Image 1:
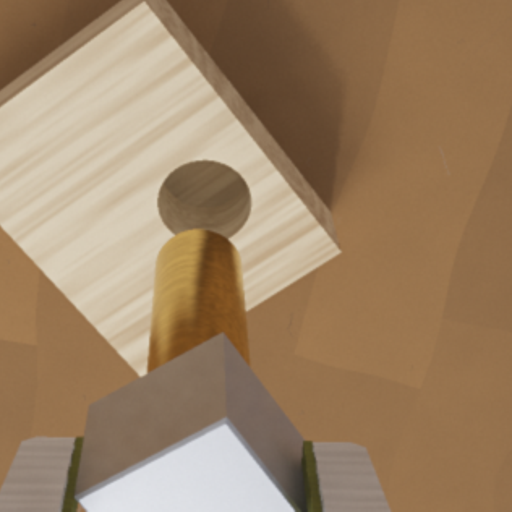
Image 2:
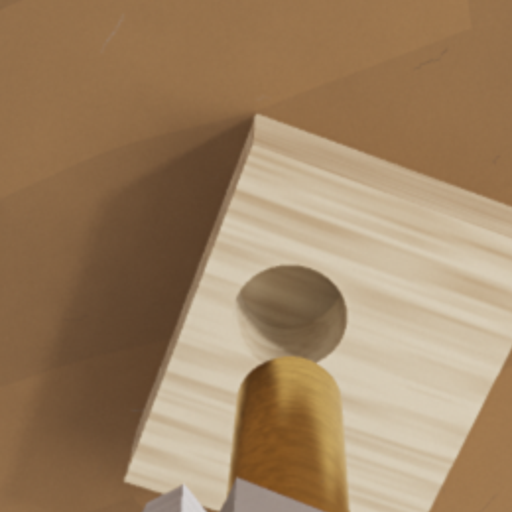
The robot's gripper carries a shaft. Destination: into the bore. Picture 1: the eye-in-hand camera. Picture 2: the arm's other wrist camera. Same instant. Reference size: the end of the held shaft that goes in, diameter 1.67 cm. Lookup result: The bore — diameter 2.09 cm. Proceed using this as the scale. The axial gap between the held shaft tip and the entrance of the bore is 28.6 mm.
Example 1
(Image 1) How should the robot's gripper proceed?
It's lined up and straight, so guide it straight in.
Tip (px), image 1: (198, 267)
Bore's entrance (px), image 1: (204, 203)
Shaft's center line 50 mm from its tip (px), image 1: (198, 449)
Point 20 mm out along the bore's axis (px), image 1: (204, 248)
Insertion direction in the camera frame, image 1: [0.00, -0.37, 0.93]
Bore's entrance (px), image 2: (289, 317)
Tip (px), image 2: (289, 403)
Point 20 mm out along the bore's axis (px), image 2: (289, 371)
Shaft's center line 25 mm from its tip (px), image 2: (287, 494)
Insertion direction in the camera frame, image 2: [0.00, -0.37, 0.93]
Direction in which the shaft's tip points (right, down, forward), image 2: [0.00, -0.36, 0.93]
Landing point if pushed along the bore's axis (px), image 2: (290, 323)
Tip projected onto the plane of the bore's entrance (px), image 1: (199, 200)

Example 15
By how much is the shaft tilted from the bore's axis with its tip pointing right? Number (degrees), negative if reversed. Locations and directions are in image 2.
0

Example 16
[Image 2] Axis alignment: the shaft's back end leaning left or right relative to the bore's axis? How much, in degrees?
0 degrees
